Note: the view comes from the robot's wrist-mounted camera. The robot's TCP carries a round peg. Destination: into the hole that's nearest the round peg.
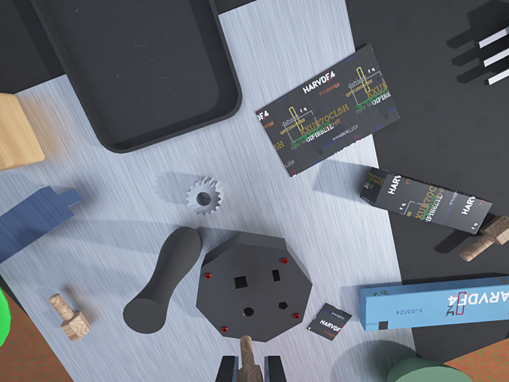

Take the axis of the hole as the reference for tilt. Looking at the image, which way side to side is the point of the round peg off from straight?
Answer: Left
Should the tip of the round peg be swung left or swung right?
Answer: It should be swung right.
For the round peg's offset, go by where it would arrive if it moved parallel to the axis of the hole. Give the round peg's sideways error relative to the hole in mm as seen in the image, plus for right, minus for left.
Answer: -1.5 mm
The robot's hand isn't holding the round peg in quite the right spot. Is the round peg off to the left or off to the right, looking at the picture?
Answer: It's off to the left.
